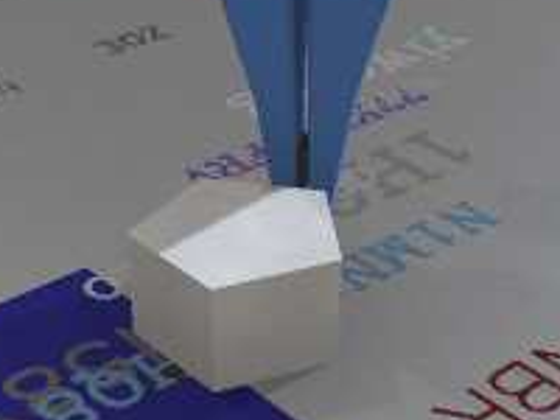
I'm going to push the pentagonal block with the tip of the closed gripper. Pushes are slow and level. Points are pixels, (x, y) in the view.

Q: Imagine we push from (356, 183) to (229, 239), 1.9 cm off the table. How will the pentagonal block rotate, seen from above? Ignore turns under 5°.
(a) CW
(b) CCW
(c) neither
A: b
